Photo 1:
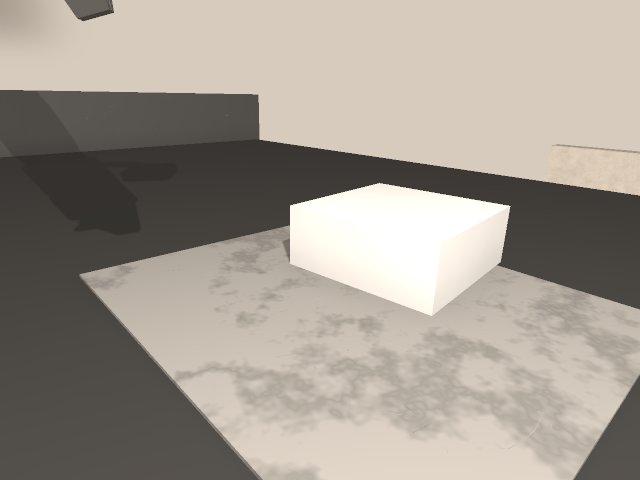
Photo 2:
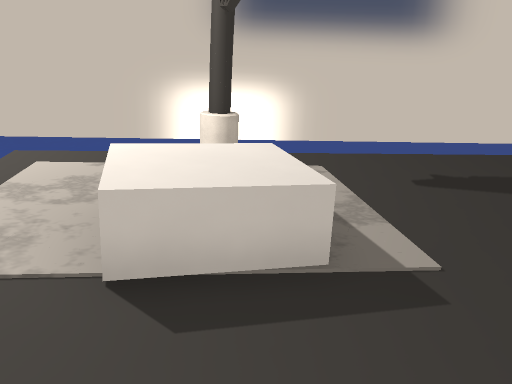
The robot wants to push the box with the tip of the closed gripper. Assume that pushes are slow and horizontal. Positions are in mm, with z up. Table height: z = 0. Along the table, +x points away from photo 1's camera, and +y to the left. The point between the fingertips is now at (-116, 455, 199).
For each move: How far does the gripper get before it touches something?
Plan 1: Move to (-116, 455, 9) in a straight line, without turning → All the way
